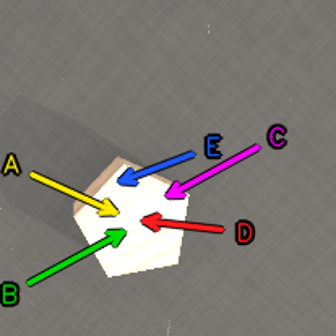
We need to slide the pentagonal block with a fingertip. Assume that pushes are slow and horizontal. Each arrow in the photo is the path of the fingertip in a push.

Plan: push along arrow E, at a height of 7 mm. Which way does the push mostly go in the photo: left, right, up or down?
left

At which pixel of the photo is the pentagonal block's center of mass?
(130, 216)

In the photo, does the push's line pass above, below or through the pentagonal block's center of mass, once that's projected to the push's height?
Above it

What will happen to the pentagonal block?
It slides, and turns counterclockwise by about 25° (seen from above).
